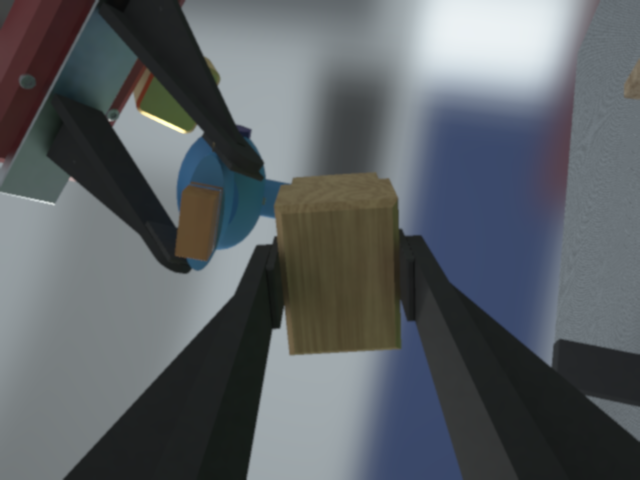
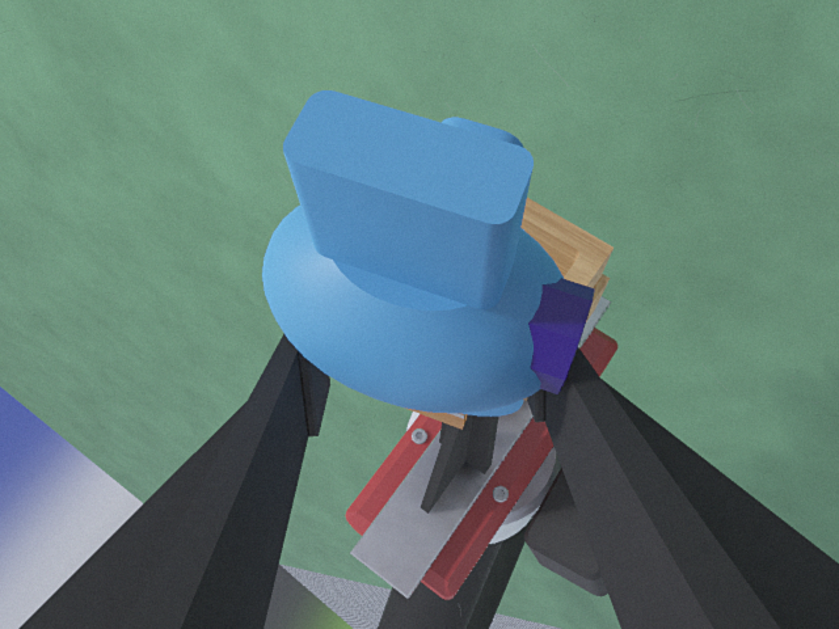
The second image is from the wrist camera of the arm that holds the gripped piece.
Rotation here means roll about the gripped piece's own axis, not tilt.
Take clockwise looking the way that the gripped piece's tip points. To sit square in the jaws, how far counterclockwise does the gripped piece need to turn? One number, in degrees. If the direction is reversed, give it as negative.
25
